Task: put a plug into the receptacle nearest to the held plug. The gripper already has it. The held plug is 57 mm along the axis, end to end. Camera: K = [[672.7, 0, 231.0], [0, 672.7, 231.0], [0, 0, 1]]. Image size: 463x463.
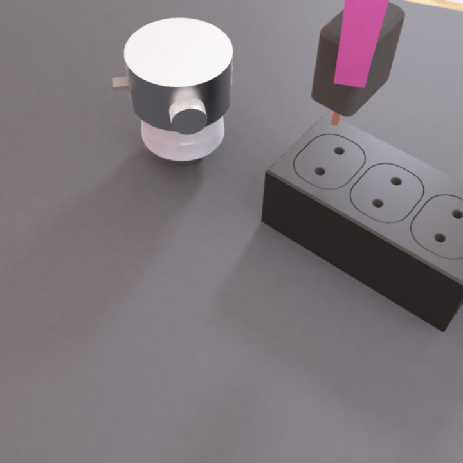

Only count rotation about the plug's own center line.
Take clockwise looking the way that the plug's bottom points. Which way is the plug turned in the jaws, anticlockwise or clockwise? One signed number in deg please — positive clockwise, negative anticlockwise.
26.0

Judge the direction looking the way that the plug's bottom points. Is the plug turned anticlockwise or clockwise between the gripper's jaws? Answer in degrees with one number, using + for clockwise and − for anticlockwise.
26.0

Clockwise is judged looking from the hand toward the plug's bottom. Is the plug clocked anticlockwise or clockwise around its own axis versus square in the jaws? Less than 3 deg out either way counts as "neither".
clockwise

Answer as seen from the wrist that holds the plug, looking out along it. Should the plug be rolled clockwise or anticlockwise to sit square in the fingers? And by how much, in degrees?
anticlockwise, 26.0 deg
